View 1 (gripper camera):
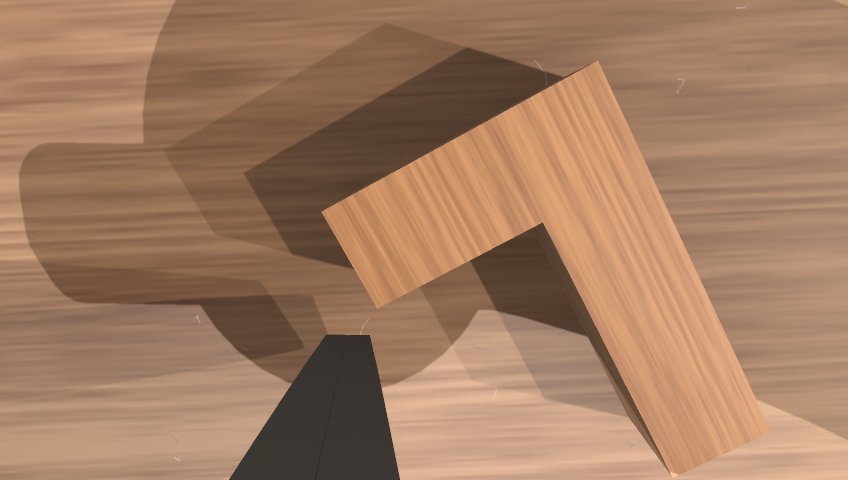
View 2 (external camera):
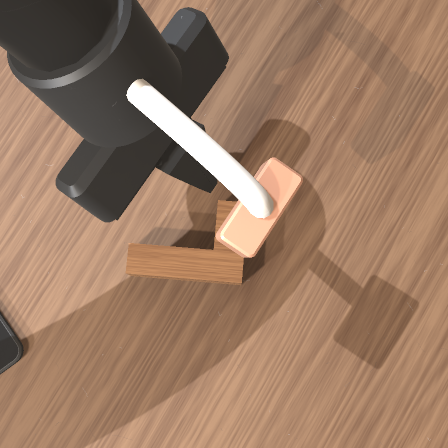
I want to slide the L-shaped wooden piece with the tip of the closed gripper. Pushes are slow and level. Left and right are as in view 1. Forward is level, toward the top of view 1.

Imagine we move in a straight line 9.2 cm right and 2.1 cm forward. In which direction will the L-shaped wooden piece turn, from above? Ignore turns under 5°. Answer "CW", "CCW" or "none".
CCW

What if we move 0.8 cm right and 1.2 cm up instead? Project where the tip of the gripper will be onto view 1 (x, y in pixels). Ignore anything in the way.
[382, 378]
